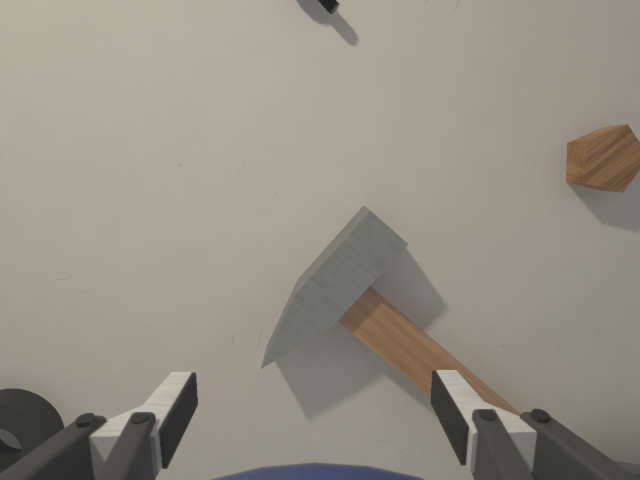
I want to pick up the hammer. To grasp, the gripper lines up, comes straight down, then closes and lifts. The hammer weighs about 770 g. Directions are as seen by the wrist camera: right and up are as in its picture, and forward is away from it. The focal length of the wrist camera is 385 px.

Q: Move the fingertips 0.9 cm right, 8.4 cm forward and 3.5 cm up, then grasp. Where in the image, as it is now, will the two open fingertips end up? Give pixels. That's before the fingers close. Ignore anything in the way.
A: (259, 272) and (404, 271)

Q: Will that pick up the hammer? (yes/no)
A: no

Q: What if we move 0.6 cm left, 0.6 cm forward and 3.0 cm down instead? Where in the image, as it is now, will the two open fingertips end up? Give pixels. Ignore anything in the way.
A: (185, 461) and (409, 459)

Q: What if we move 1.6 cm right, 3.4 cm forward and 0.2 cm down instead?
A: (258, 363) and (445, 361)
